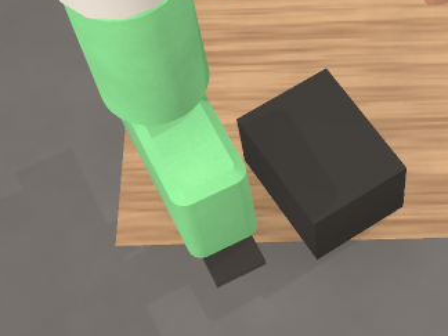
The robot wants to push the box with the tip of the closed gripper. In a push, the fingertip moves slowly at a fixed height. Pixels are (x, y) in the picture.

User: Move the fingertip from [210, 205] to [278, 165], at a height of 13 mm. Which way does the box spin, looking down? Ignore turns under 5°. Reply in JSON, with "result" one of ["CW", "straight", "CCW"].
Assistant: {"result": "CW"}
